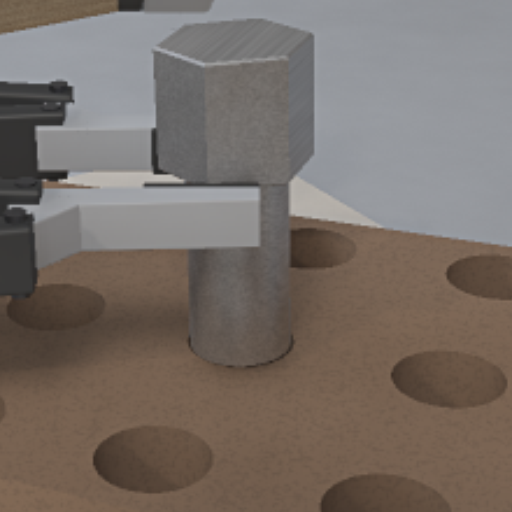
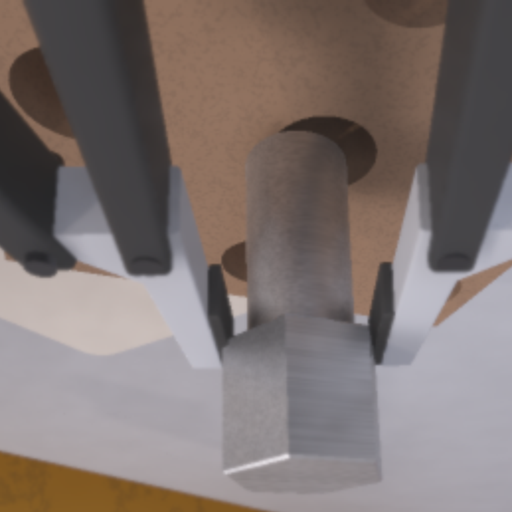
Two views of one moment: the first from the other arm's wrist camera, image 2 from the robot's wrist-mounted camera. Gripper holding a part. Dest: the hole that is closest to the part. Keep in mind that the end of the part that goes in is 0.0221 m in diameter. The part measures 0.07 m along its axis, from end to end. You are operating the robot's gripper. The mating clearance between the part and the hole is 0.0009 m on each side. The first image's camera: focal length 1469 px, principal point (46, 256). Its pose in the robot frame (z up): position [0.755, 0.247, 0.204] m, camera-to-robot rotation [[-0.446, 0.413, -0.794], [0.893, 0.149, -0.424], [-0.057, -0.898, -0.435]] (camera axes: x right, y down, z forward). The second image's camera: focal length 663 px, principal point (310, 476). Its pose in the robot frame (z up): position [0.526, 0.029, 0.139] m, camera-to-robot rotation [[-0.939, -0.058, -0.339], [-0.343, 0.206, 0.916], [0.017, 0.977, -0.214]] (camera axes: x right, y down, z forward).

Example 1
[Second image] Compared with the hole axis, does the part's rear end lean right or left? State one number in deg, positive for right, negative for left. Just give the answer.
1
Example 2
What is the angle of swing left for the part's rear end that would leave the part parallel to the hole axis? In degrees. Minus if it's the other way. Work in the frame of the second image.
1
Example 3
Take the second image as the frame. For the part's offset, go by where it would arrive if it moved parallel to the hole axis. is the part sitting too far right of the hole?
no
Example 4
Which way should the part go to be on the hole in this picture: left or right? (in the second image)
right
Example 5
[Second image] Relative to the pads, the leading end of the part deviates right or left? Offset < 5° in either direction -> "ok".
ok
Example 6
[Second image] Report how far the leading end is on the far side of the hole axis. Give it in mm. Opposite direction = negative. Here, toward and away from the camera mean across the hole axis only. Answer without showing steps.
-0.2
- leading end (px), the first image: (240, 341)
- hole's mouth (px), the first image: (240, 340)
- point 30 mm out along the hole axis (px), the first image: (240, 220)
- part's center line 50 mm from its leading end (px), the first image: (235, 130)
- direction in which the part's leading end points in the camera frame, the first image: [0.07, 0.91, 0.42]
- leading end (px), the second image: (296, 168)
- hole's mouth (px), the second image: (322, 156)
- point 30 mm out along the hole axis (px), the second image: (325, 281)
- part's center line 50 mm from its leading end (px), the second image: (302, 383)
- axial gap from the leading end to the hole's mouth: 2.9 mm
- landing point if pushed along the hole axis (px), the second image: (295, 156)
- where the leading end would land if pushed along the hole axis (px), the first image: (240, 353)
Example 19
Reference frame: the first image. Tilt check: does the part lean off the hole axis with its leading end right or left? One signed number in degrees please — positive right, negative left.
1
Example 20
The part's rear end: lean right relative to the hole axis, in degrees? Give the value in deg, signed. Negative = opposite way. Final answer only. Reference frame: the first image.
-1
